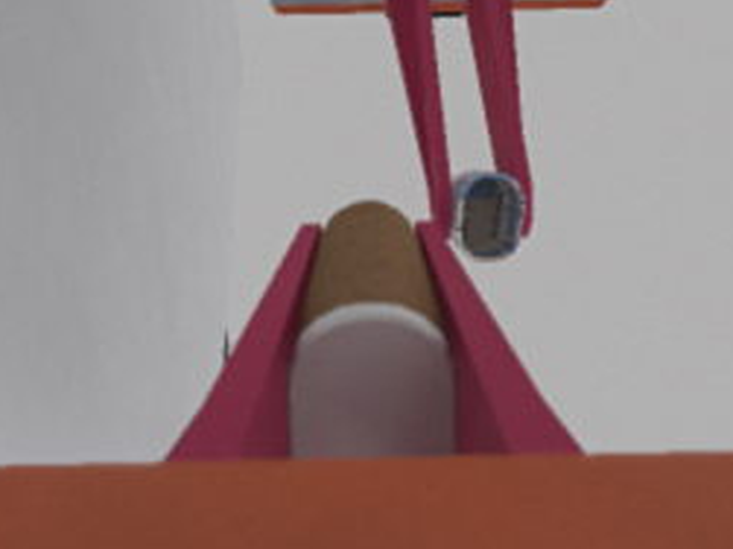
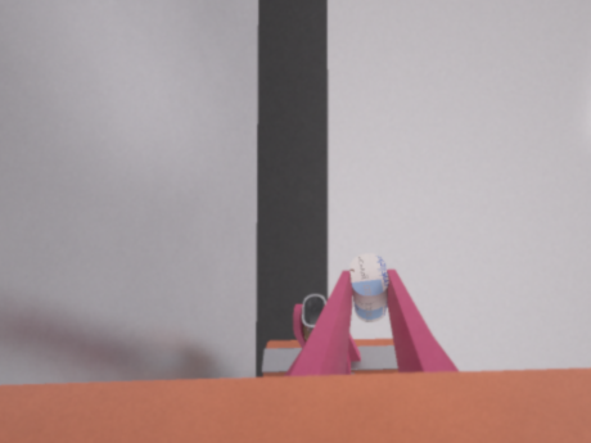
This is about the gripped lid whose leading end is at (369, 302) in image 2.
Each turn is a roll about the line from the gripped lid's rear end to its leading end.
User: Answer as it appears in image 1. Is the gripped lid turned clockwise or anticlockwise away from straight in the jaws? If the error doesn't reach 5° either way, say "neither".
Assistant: Clockwise

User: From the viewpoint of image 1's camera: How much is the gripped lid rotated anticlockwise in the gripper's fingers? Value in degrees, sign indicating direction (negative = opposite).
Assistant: -6.3

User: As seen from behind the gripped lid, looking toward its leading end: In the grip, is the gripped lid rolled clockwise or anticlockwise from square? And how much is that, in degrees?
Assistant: 6.3° anticlockwise
